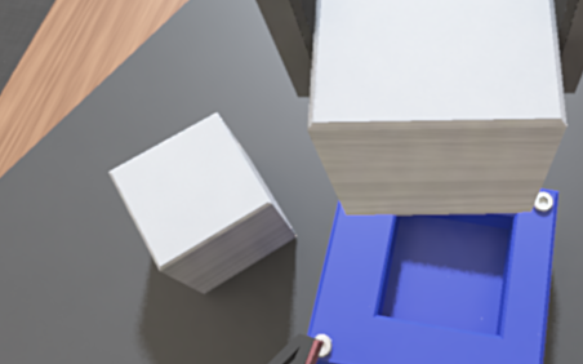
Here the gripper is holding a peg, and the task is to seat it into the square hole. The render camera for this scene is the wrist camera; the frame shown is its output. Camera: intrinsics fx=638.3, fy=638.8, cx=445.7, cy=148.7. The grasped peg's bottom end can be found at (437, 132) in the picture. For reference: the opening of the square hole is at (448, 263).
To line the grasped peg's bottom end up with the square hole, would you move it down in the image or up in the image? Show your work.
Lower end at (437, 132), square hole at (448, 263)
Gap along the axis ≈ 77.6 mm
Pushed straight in, it lands at (434, 224)
Its miss has a component of 39.2 px up in the image
Scale that way ≈ 2.94 px/mm
Offset = 39.2 / 2.94 = 13.3 mm
Final answer: Down

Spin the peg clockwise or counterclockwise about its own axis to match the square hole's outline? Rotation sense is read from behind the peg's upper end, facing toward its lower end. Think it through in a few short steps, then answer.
Across its lower end, its midline runs from (354, 133) to (520, 130)
Matched to the square hole, that would run from (356, 120) to (519, 144)
So it's rolled about 10° counterclockwise
Final answer: Clockwise

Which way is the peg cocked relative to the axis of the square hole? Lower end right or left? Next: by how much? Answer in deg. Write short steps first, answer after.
Lower end at (437, 132)
30 mm back along its center line: (436, 62)
If it were straight, that would be at (439, 65)
The difference has a component of 3.5 px left
At about 5.49 px/mm, that's 3.5 / 5.49 = 0.6 mm
Its upper end leans asin(0.6 / 30) = 1° that way, so its lower end points right
Final answer: 1° right

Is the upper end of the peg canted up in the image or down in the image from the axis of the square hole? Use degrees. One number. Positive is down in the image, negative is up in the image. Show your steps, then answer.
Lower end at (437, 132)
30 mm back along its center line: (436, 62)
If it were straight, that would be at (439, 65)
The difference has a component of 3.3 px up in the image
At about 4.81 px/mm, that's 3.3 / 4.81 = 0.7 mm
Its upper end leans asin(0.7 / 30) = 1° that way, so its lower end points down in the image
Final answer: -1
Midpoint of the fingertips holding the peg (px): (436, 71)
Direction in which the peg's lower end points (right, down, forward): [-0.01, 0.40, 0.92]
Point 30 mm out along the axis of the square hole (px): (451, 241)
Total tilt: 2°
